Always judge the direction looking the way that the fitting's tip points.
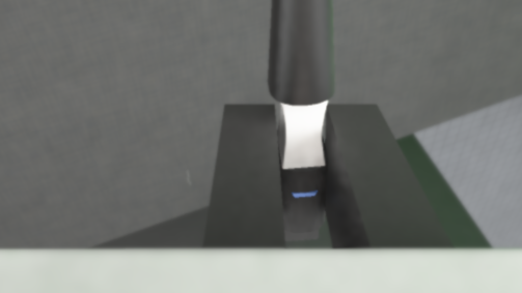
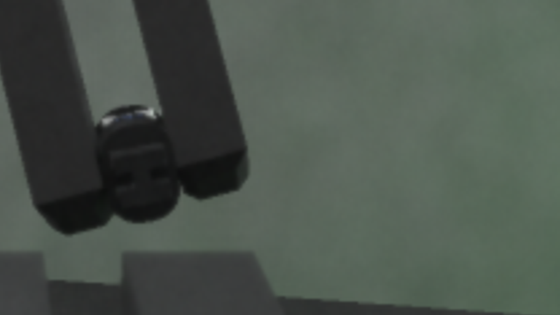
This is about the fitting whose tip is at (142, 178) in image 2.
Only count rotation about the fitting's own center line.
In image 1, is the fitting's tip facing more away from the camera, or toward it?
Away
